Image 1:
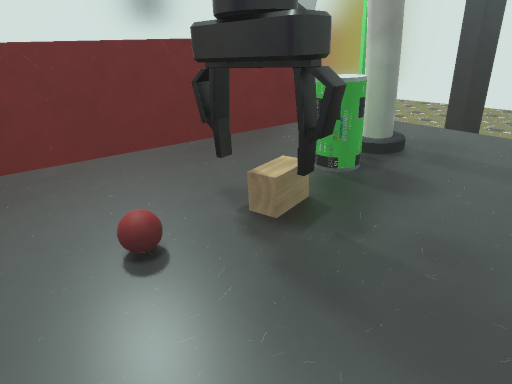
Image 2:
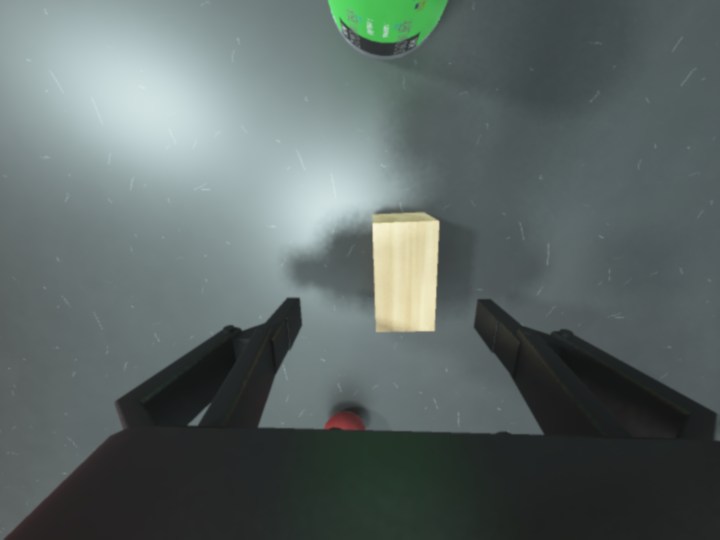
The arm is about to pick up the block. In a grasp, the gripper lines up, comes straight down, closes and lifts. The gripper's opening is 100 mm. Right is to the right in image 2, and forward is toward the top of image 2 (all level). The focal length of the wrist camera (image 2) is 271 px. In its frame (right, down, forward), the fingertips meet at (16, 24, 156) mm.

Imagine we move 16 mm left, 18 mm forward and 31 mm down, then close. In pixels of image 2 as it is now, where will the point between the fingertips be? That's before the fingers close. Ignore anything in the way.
(361, 266)

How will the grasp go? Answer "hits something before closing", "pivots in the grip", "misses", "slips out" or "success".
success

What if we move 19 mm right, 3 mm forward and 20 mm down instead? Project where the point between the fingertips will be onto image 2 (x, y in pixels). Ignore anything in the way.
(415, 294)

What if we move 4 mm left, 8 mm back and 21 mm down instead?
(379, 308)
